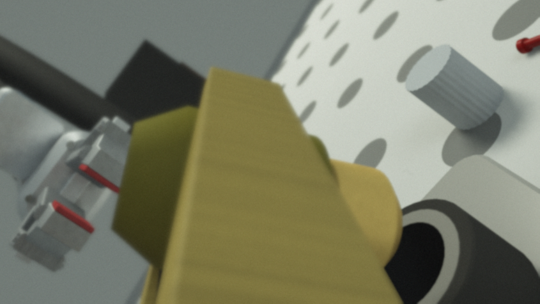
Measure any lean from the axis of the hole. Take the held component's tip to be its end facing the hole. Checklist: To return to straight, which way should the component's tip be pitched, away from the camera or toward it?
The tip should be pitched 3° toward the camera.
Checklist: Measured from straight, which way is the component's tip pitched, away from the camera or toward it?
The tip is pitched 3° away from the camera.
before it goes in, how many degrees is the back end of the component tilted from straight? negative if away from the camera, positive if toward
+3°
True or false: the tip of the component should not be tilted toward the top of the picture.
True
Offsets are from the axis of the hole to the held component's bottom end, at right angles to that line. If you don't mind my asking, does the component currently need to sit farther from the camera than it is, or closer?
farther
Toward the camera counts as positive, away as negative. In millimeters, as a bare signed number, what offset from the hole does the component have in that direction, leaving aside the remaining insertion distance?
8
